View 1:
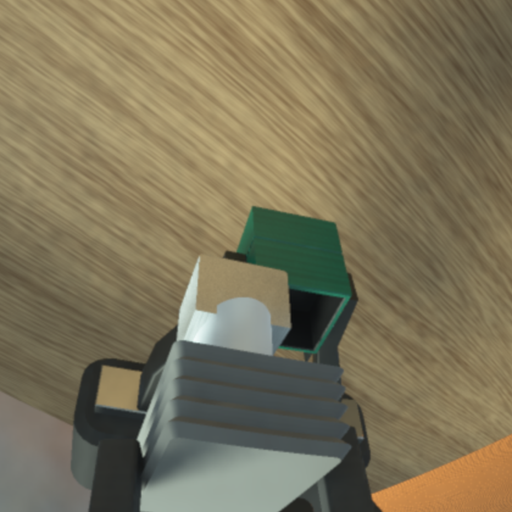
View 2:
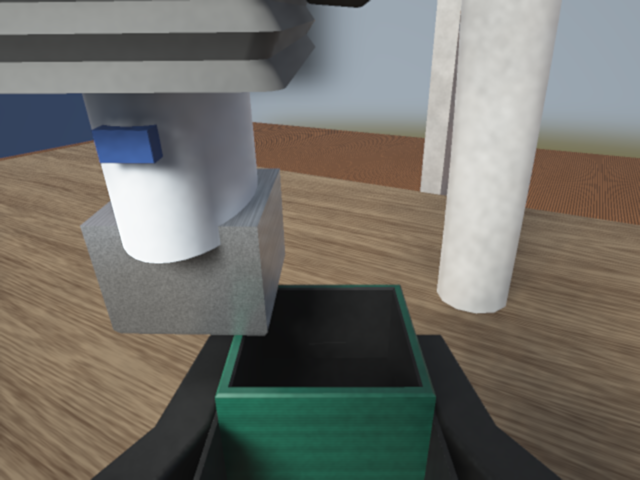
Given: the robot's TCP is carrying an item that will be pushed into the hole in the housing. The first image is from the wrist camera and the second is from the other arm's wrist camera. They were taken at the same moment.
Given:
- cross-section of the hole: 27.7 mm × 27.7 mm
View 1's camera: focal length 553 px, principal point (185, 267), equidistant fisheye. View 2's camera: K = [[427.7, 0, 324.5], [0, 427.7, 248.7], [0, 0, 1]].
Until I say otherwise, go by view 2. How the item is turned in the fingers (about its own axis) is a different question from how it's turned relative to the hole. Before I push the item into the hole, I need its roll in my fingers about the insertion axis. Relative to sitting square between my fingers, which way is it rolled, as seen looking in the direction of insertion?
Clockwise
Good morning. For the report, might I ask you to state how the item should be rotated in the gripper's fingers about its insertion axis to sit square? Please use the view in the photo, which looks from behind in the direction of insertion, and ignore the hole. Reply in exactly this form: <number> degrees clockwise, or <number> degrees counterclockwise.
17 degrees counterclockwise
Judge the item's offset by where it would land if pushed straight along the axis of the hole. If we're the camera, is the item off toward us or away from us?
away from us
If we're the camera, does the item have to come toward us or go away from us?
toward us
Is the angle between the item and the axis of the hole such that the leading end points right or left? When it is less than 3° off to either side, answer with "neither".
neither
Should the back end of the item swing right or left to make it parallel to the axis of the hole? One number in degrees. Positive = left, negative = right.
-1
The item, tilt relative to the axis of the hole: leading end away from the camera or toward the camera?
Away
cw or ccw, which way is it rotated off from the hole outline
cw
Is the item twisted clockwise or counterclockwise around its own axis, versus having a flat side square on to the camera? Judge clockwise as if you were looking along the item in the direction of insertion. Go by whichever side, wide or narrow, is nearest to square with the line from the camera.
Clockwise
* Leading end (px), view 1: (231, 289)
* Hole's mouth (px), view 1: (289, 319)
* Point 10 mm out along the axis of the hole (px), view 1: (291, 344)
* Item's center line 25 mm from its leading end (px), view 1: (229, 358)
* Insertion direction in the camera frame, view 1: [0.05, -0.70, 0.71]
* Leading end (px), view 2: (211, 292)
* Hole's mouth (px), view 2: (325, 328)
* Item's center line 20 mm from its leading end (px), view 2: (195, 198)
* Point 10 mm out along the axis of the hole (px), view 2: (325, 279)
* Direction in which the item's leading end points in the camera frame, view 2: [0.01, 0.87, 0.49]
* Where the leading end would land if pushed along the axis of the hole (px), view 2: (212, 296)
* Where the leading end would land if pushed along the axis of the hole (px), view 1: (231, 286)
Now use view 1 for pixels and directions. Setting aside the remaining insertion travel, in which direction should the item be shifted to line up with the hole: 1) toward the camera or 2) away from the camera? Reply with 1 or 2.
2
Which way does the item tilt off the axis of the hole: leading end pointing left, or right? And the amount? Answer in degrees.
2° right
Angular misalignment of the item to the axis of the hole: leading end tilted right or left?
Right
